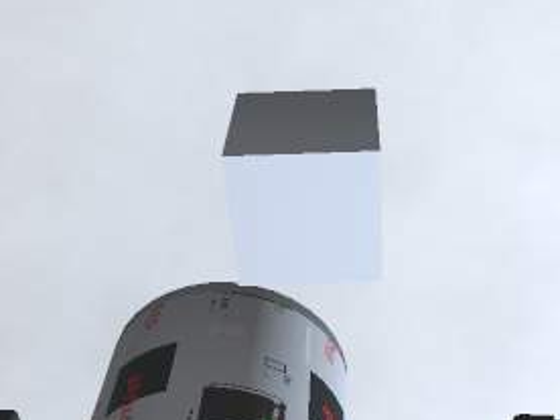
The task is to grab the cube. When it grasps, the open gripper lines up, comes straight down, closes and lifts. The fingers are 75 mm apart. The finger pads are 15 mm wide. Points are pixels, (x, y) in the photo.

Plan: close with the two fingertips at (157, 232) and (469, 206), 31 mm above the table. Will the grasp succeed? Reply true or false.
true
